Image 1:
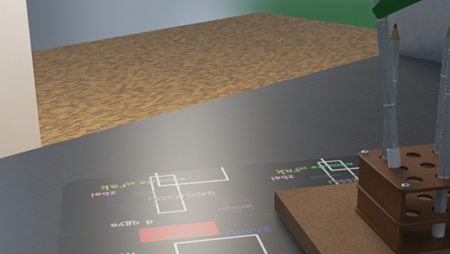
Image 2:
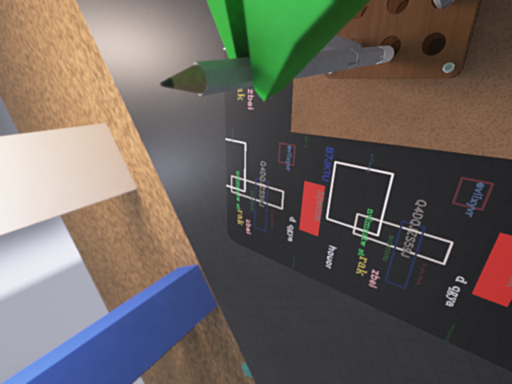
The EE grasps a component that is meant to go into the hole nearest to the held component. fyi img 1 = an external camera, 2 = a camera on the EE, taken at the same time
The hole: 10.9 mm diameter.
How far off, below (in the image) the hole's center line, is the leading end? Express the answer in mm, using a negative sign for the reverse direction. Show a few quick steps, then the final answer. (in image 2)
Leading end at (386, 54), hole at (390, 46)
Gap along the axis ≈ 0.7 mm
Pushed straight in, it lands at (386, 54)
Its miss has a component of 7.4 px down in the image
Scale that way ≈ 2.0 px/mm
Offset = 7.4 / 2.0 = 3.7 mm
So: 3.7

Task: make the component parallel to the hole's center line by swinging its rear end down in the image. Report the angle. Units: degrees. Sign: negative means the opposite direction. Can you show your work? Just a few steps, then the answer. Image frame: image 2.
Leading end at (386, 54)
50 mm back along its center line: (345, 59)
If it were straight, that would be at (360, 47)
The difference has a component of 11.9 px down in the image
At about 2.53 px/mm, that's 11.9 / 2.53 = 4.7 mm
Its rear end leans asin(4.7 / 50) = 5° that way, so its leading end points up in the image
So: -5

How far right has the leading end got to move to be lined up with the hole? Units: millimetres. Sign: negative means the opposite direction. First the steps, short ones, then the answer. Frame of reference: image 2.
Leading end at (386, 54), hole at (390, 46)
Gap along the axis ≈ 0.7 mm
Pushed straight in, it lands at (386, 54)
Its miss has a component of 2.0 px left
Scale that way ≈ 1.88 px/mm
Offset = 2.0 / 1.88 = 1.1 mm
So: 1.1

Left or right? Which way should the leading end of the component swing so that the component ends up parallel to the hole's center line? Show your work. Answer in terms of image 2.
Leading end at (386, 54)
50 mm back along its center line: (345, 59)
If it were straight, that would be at (360, 47)
The difference has a component of 14.2 px left
At about 2.25 px/mm, that's 14.2 / 2.25 = 6.3 mm
Its rear end leans asin(6.3 / 50) = 7° that way, so its leading end points right
So: left
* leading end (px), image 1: (394, 167)
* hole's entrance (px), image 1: (400, 168)
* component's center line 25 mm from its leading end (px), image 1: (391, 132)
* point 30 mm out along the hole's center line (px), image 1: (403, 127)
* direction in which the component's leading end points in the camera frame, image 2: [0.68, -0.37, 0.63]
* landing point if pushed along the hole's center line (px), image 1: (394, 168)
